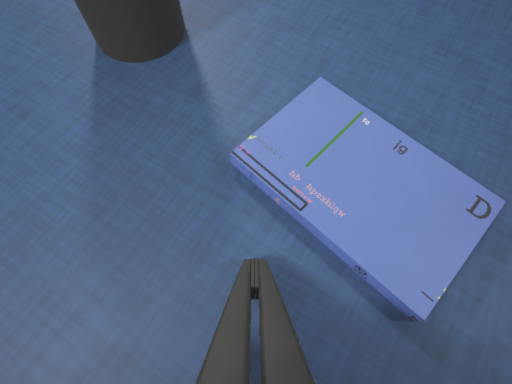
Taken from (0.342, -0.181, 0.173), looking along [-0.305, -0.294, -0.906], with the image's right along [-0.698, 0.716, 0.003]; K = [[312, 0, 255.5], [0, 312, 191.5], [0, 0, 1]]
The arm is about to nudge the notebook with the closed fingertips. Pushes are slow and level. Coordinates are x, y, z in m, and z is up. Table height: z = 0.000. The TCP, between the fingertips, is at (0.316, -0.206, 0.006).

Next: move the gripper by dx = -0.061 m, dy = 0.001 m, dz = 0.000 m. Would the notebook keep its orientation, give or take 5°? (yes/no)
no

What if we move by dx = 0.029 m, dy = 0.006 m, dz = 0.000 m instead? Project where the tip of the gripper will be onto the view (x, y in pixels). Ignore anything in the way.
(222, 314)
